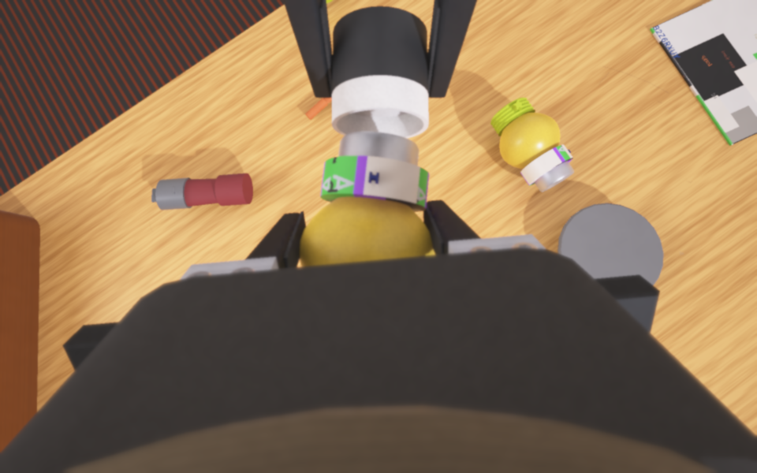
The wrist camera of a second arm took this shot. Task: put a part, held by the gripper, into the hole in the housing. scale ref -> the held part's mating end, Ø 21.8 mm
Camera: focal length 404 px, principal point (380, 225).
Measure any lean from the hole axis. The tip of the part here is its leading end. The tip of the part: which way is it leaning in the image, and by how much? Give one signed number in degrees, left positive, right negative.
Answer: -6°
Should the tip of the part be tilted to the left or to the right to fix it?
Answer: The tip should be tilted to the left.
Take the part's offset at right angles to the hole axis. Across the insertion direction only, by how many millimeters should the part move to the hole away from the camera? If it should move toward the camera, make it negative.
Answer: +4 mm
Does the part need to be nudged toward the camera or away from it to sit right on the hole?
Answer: Away from it
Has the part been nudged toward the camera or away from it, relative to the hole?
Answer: Toward it
